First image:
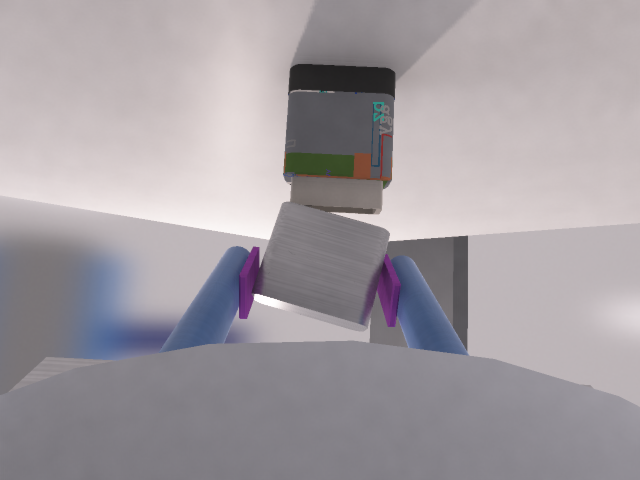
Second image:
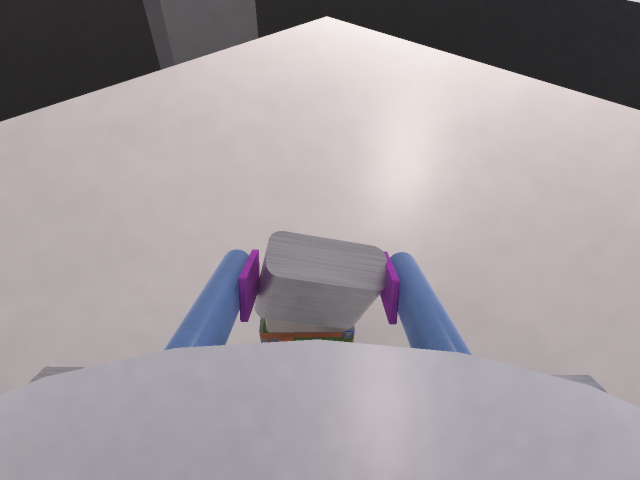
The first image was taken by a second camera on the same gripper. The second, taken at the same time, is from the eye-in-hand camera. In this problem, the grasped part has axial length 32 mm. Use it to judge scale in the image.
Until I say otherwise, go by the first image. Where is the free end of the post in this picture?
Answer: [335, 209]
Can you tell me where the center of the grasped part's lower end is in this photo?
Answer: [334, 223]
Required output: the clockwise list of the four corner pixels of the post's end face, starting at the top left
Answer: [289, 204], [382, 208], [378, 214], [291, 210]
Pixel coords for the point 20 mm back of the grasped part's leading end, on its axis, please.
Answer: [318, 278]
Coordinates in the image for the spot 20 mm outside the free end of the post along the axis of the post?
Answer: [332, 266]
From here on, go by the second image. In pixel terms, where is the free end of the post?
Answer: [306, 306]
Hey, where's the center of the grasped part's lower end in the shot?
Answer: [306, 303]
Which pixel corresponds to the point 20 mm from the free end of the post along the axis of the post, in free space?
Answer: [306, 271]
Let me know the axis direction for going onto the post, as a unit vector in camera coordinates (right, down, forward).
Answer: [-0.01, 0.71, 0.70]
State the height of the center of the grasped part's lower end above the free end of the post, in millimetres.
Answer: 5
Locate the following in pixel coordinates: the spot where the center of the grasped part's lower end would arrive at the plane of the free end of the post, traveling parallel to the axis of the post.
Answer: [307, 312]
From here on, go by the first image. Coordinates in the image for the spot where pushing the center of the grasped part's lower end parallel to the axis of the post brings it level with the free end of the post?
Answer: [335, 208]
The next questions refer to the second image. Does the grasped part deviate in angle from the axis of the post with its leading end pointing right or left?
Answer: Left
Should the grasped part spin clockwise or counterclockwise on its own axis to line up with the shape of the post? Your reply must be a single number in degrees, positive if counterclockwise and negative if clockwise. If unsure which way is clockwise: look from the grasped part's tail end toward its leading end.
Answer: 2
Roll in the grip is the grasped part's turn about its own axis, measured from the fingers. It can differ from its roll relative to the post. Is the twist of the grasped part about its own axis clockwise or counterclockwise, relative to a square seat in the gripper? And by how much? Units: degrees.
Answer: 1° clockwise
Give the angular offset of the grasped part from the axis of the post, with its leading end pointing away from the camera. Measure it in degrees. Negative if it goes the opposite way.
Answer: 12
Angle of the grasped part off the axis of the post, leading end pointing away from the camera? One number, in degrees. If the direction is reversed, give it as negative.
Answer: 12
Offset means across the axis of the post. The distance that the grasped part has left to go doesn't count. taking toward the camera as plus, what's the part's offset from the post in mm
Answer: +3 mm
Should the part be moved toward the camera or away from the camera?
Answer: away from the camera
